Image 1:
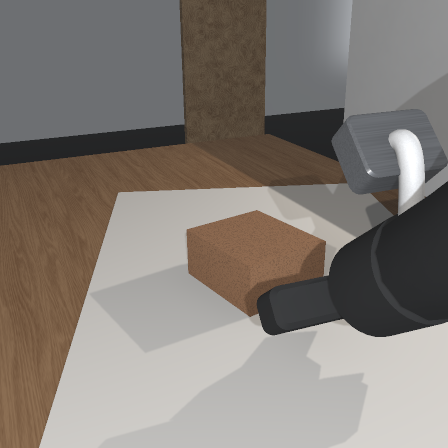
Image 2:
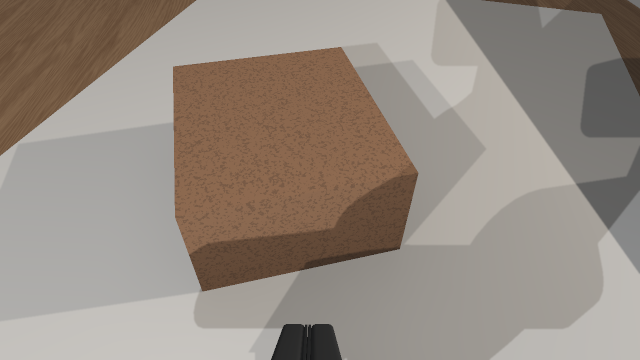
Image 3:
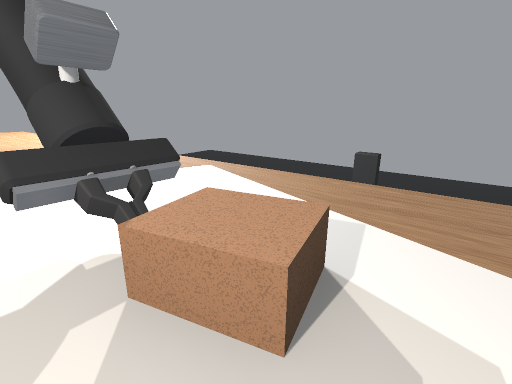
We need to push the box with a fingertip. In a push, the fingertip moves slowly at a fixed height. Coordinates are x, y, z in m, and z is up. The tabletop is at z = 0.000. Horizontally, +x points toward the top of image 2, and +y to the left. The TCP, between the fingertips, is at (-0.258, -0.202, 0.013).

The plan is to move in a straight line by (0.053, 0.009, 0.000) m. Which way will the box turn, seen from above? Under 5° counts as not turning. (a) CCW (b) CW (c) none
c

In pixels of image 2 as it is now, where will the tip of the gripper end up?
(289, 227)

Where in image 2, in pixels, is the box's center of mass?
(280, 153)

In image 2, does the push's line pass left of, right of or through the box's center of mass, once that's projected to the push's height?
Through it
